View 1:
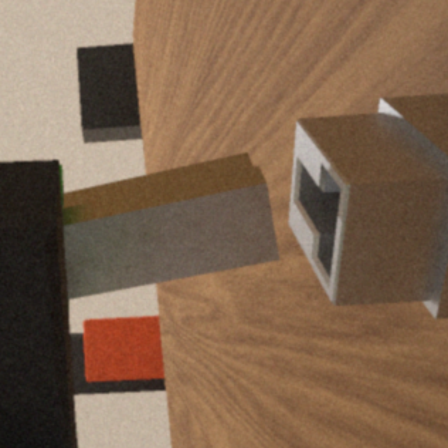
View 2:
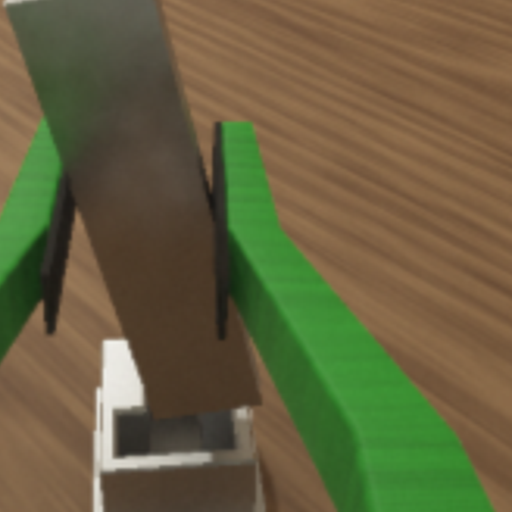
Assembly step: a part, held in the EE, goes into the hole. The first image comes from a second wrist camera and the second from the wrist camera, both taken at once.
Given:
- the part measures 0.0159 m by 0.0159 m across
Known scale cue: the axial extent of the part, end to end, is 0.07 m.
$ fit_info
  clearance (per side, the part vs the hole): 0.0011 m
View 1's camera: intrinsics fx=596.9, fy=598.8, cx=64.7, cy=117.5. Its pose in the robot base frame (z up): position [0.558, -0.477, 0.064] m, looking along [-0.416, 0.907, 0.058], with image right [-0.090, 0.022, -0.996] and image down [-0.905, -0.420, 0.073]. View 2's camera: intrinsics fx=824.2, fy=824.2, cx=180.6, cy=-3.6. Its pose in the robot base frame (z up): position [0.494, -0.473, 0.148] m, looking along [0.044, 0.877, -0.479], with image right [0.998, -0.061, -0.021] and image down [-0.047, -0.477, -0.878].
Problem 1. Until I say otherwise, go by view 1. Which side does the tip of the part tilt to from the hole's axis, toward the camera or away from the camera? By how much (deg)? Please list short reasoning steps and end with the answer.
If it were straight, the part would be seen about 76° from end-on
It's seen about 84° from end-on
Its back end leans 84 - 76 = 8° away from the camera, so its tip points toward the camera
So: toward, 8°
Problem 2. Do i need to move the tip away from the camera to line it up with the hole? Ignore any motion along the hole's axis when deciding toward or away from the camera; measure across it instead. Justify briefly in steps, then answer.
View 1: tip at [261, 192], hole at [313, 207]
View 2: tip at [207, 365], hole at [173, 395]
Let g be the gap along the axis, d the offset away from view 1's camera, and s the offset downward in view 1
s ≈ -3.0 mm
In view 1 it looks 7.9 mm out along the axis: 0.95 g + 0.32 d = 7.9
In view 2 it looks 5.3 mm across the axis (right is positive): -0.57 d - 0.82 s = 5.3
Solving: g = 10.0 mm, d = -5.0 mm
So: yes
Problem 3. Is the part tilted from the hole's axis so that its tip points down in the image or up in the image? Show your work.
Tip at [261, 192]
30 mm back along its center line: [90, 228]
If it were straight, that would be at [84, 204]
The difference has a component of 24.7 px down in the image
At about 5.8 px/mm, that's 24.7 / 5.8 = 4.3 mm
Its back end leans asin(4.3 / 30) = 8° that way, so its tip points up in the image
So: up
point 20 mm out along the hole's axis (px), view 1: [198, 214]
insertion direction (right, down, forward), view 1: [1.00, -0.07, -0.06]
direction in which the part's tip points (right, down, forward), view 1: [0.96, -0.23, -0.17]
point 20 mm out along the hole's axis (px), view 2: [170, 308]
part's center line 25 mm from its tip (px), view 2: [170, 244]
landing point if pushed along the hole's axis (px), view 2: [207, 407]
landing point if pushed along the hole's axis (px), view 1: [320, 189]
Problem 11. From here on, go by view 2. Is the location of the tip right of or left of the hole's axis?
right
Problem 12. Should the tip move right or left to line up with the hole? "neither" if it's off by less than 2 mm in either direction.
left
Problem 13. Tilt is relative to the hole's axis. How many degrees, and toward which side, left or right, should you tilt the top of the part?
11 degrees, right
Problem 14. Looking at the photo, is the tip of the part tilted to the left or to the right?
To the right.
